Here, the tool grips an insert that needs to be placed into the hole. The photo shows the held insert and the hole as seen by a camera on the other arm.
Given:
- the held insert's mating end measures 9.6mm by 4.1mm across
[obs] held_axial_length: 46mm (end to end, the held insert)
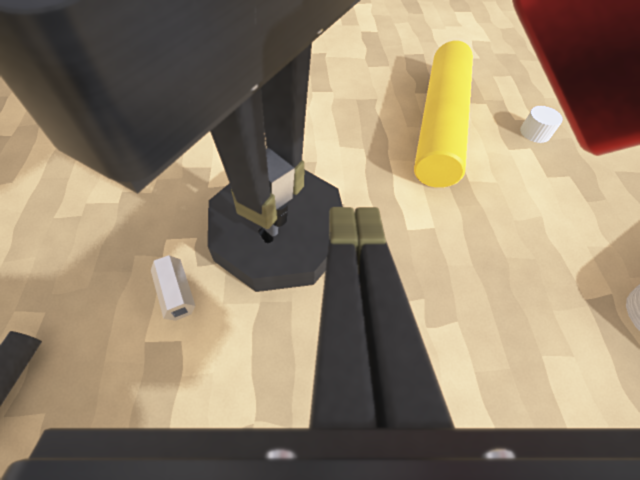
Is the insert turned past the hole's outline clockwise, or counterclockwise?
counterclockwise
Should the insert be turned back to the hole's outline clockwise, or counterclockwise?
clockwise
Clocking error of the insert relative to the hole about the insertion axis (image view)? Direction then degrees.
CCW 15 deg
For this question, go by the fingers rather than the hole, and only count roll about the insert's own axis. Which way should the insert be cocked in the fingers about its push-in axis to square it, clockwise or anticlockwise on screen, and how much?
anticlockwise, 13°
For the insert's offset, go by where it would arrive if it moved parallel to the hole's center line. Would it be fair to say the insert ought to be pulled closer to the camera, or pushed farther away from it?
pushed
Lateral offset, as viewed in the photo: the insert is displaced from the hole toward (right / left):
Right
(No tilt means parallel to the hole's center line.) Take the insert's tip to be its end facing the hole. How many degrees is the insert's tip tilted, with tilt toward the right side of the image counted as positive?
-5°
